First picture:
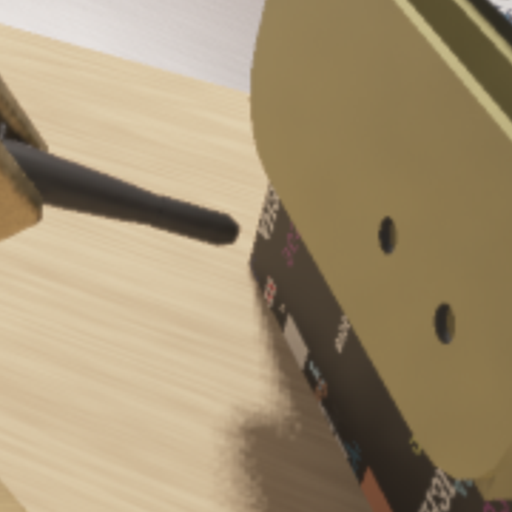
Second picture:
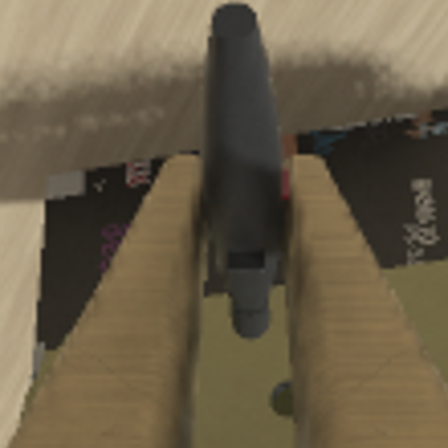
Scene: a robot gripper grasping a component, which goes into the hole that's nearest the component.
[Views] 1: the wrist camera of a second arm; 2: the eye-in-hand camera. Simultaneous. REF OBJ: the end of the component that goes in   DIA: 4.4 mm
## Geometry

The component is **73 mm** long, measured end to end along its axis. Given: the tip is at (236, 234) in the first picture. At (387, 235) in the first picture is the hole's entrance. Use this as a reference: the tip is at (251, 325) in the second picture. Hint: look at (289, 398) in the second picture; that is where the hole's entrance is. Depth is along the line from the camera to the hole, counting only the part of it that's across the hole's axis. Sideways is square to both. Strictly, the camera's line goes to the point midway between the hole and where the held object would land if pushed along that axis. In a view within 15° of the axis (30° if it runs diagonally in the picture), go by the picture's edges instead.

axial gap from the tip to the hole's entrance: 20.0 mm
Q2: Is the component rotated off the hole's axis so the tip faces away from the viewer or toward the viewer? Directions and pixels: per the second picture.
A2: away
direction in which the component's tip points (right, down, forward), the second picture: [0.02, 0.52, 0.86]
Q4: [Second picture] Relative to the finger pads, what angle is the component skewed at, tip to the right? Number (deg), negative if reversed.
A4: 1
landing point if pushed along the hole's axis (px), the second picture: (289, 406)
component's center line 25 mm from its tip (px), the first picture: (47, 179)
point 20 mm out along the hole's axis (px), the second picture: (251, 317)
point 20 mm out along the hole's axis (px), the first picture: (234, 240)
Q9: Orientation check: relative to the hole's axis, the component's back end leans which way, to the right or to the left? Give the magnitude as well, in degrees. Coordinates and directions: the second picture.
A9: right, 7 degrees
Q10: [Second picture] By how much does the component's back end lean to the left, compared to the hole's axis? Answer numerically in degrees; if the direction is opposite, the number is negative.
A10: -7
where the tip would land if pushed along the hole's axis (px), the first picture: (390, 229)
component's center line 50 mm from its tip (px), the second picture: (241, 146)
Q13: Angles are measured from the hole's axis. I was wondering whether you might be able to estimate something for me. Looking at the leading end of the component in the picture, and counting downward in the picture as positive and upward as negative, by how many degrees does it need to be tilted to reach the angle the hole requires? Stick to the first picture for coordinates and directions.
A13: -18°
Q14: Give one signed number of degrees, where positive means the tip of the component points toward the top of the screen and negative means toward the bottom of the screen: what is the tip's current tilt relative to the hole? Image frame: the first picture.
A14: -18
